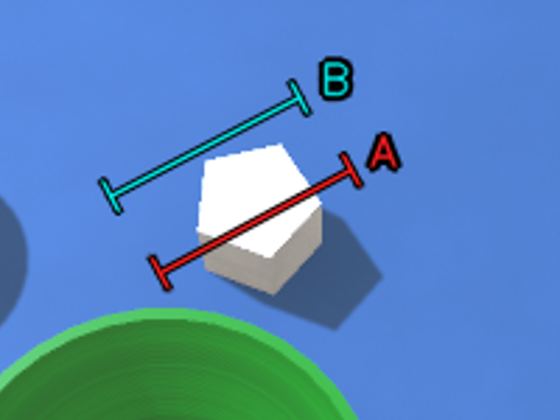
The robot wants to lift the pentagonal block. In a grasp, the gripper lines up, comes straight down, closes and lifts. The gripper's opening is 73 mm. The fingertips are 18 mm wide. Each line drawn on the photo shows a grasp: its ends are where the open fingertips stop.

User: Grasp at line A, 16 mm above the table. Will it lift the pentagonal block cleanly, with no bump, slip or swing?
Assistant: Yes
